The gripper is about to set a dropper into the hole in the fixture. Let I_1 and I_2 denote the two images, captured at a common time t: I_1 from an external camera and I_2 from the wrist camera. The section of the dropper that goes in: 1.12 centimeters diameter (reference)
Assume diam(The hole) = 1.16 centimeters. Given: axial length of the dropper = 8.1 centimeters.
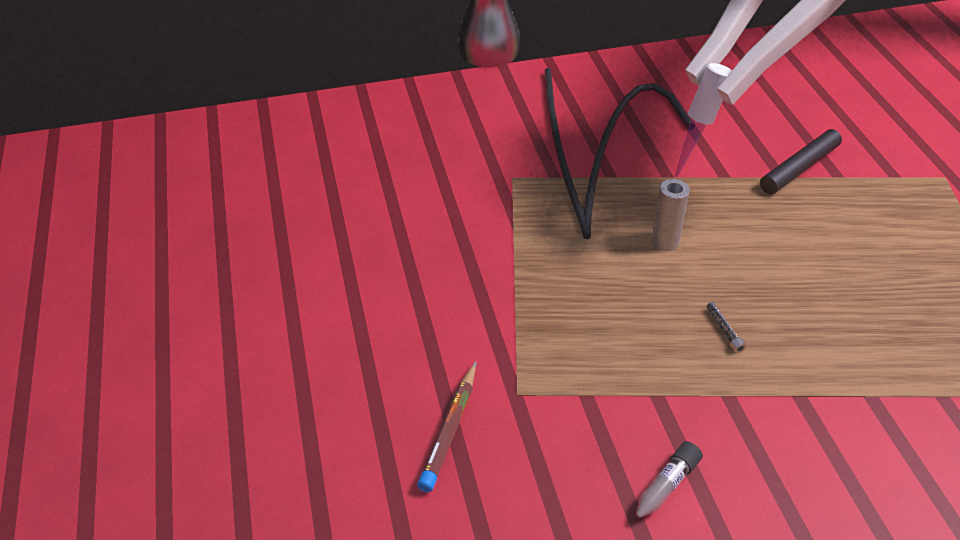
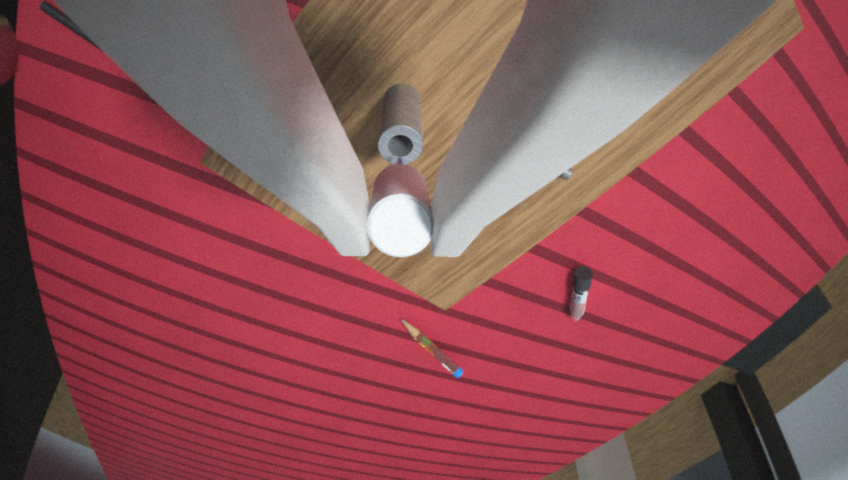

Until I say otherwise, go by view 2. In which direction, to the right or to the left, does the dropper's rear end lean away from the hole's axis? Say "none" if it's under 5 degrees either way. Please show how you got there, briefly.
Tip at [399, 159]
50 mm back along its center line: [399, 193]
If it were straight, that would be at [397, 234]
The difference has a component of 1.5 px to the right
At about 2.95 px/mm, that's 1.5 / 2.95 = 0.5 mm
Its rear end leans asin(0.5 / 50) = 1° that way, so its tip points to the left
Answer: none
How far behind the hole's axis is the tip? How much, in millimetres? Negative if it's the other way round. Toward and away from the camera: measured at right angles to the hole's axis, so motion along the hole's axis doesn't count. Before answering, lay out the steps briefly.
View 2: tip at [399, 159], hole at [400, 146]
View 1: tip at [676, 176], hole at [674, 188]
Let g be the gap along the axis, d the offset away from view 2's camera, and s the offset to the right in view 2
s ≈ -0.2 mm
In view 2 it looks 6.1 mm out along the axis: 0.49 g + 0.87 d = 6.1
In view 1 it looks 8.2 mm out along the axis: 0.77 g - 0.51 d - 0.38 s = 8.2
Solving: g = 11.1 mm, d = 0.8 mm
Answer: 0.8
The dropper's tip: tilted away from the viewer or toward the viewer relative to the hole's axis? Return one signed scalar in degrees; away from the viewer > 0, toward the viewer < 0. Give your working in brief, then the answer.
If it were straight, the dropper would be seen about 31° from end-on
It's seen about 13° from end-on
Its rear end leans 31 - 13 = 18° toward the viewer, so its tip points away from the viewer
Answer: 18
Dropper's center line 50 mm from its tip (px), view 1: [703, 111]
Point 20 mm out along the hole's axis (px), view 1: [678, 165]
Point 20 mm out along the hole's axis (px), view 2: [399, 169]
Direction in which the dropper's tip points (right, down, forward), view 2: [-0.08, -0.39, 0.92]
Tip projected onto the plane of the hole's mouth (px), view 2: [399, 147]
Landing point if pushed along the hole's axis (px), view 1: [673, 188]
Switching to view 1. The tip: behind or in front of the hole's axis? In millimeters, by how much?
In front, 0.5 mm
